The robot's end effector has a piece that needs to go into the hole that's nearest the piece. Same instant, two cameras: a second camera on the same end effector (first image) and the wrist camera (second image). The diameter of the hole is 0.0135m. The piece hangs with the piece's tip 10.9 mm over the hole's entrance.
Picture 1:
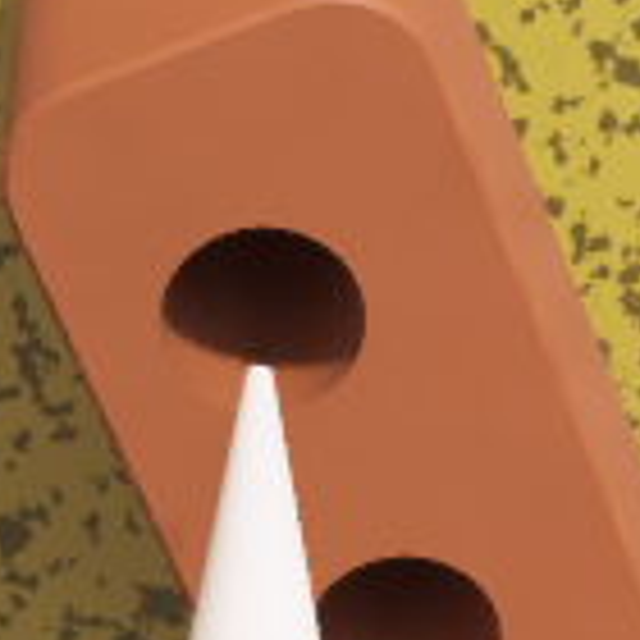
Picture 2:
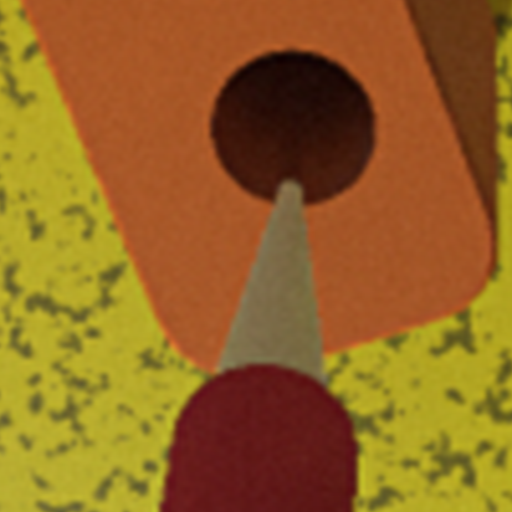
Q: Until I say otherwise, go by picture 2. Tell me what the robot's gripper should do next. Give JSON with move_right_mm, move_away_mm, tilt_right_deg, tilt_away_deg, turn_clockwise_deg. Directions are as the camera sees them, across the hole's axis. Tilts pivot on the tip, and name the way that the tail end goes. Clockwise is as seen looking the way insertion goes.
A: {"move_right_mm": -0.7, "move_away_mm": -1.2, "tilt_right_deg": -2, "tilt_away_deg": 0, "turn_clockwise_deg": 0}
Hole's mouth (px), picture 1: (262, 321)
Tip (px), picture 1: (258, 377)
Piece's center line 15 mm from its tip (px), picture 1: (256, 491)
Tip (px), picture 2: (290, 192)
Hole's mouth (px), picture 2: (293, 129)
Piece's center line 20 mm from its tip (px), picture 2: (280, 294)
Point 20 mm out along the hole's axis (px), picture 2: (275, 218)
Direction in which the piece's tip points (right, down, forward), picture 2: [0.08, -0.32, 0.94]
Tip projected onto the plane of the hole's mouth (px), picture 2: (299, 144)
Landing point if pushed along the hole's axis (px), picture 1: (254, 303)
